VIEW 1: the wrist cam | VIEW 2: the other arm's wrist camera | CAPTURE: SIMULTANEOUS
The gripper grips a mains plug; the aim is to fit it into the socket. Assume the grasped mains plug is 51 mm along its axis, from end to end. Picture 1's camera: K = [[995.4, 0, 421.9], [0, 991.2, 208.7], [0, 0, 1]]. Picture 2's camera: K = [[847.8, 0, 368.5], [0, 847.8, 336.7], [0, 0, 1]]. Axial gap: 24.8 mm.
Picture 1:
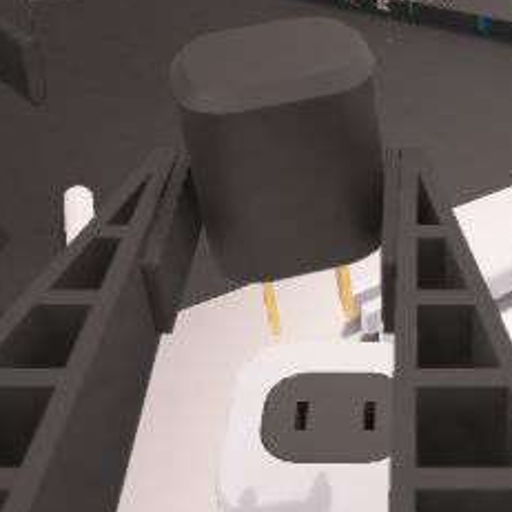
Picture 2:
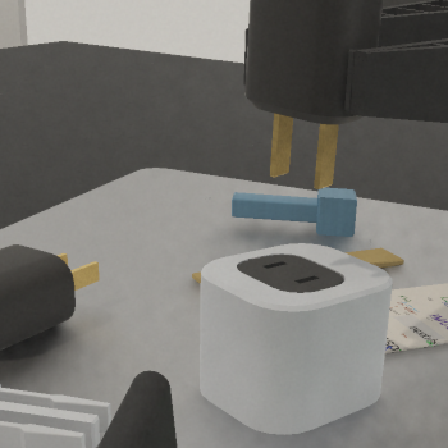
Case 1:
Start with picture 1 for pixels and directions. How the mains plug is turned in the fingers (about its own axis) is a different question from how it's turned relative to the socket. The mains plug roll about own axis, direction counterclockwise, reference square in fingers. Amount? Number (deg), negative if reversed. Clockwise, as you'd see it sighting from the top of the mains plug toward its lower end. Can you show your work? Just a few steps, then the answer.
Across its lower end, its midline runs from (269, 325) to (351, 306)
Square in the fingers, that would run from (269, 317) to (352, 314)
So it's rolled about 16° counterclockwise
Final answer: 16

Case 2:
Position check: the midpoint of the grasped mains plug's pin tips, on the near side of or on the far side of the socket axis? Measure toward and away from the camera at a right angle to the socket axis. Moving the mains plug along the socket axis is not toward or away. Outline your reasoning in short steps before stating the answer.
Picture 1: lower end at (310, 315), socket at (335, 415)
Picture 2: lower end at (301, 181), socket at (290, 272)
Let g be the gap along the axis, d the offset away from picture 1's camera, and s the offset to the right in picture 1
s ≈ -2.8 mm
In picture 1 it looks 17.2 mm out along the axis: 0.65 g + 0.76 d + 0.01 s = 17.2
In picture 2 it looks 22.3 mm out along the axis: 0.94 g - 0.26 d + 0.22 s = 22.3
Solving: g = 24.8 mm, d = 1.5 mm
Final answer: Far side

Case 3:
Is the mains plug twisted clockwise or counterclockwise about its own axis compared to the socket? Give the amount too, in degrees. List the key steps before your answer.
Across its lower end, its midline runs from (269, 325) to (351, 306)
Matched to the socket, that would run from (269, 317) to (352, 314)
So it's rolled about 16° counterclockwise
Final answer: Counterclockwise, 16°

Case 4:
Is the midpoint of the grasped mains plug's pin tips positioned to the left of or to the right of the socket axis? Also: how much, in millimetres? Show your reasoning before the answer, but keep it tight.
Lower end at (310, 315), socket at (335, 415)
Gap along the axis ≈ 24.8 mm
Pushed straight in, it lands at (319, 411)
Its miss has a component of 15.0 px left
Scale that way ≈ 5.4 px/mm
Offset = 15.0 / 5.4 = 2.8 mm
Final answer: Left, 2.8 mm

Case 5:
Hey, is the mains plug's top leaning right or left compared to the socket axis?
Left

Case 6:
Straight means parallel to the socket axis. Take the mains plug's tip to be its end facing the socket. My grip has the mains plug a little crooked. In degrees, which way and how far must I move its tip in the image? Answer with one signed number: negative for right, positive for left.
2°

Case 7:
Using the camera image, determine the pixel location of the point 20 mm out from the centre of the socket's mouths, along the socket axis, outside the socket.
(329, 339)

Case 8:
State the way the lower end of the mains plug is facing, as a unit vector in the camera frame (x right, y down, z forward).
[0.04, 0.79, 0.61]

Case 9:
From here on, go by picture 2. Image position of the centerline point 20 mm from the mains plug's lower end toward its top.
(308, 98)

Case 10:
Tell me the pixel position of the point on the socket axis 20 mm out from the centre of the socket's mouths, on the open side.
(295, 196)

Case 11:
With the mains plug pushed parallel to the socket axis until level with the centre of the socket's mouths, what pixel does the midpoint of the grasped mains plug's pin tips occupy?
(295, 276)

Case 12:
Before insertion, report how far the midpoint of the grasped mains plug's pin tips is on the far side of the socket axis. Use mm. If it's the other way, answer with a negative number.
-2.9

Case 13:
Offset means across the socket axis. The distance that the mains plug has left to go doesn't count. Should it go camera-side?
No.
